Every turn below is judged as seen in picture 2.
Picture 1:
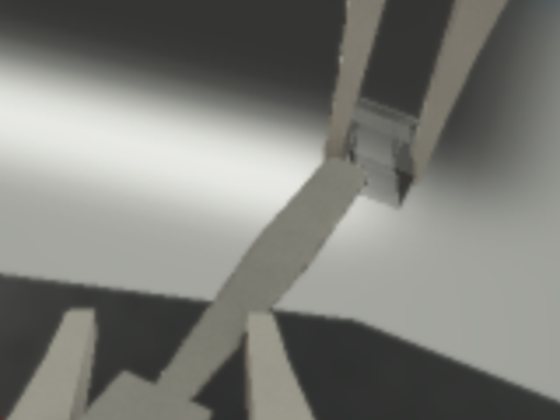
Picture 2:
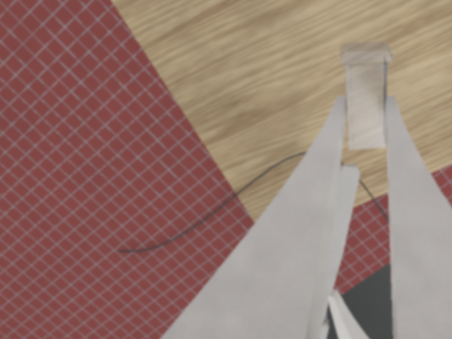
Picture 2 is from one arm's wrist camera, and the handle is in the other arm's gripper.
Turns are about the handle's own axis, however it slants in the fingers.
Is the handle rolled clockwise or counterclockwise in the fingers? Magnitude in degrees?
18 deg counterclockwise
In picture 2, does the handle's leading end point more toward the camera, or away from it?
Toward
